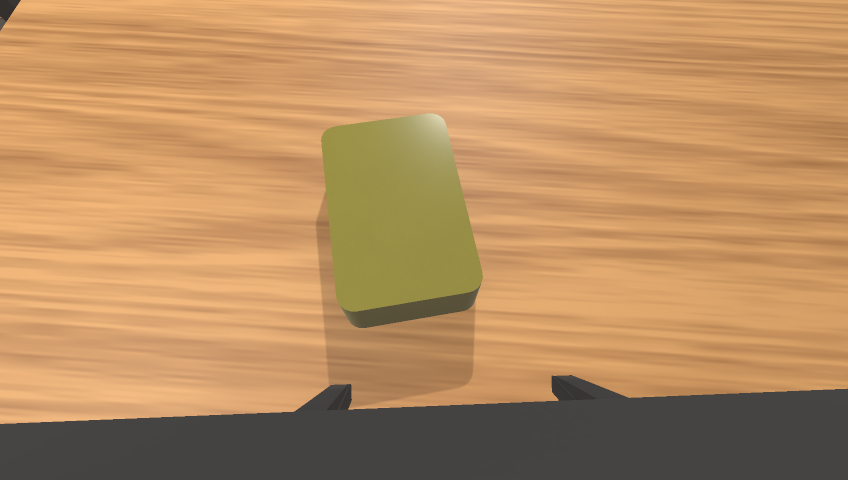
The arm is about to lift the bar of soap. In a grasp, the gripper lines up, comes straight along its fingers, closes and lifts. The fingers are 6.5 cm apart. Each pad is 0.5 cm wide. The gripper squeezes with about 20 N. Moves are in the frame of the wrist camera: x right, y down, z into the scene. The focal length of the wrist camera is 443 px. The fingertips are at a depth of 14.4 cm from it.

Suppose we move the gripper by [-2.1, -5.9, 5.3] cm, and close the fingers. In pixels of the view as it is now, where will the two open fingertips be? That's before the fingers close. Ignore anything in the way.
[324, 217] and [470, 212]

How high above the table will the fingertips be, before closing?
1.5 cm

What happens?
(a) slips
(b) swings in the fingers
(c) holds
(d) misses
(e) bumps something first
c

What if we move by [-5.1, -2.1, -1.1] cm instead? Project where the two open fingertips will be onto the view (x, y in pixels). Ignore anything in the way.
[175, 333] and [394, 325]

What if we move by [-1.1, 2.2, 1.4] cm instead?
[325, 440] and [508, 432]

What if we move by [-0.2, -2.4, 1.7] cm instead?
[352, 308] and [531, 302]

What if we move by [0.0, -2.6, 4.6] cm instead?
[369, 294] and [520, 288]

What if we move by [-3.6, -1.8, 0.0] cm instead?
[239, 336] and [440, 328]

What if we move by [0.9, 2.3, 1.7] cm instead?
[382, 439] and [561, 432]

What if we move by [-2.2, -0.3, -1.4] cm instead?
[267, 400] and [490, 391]
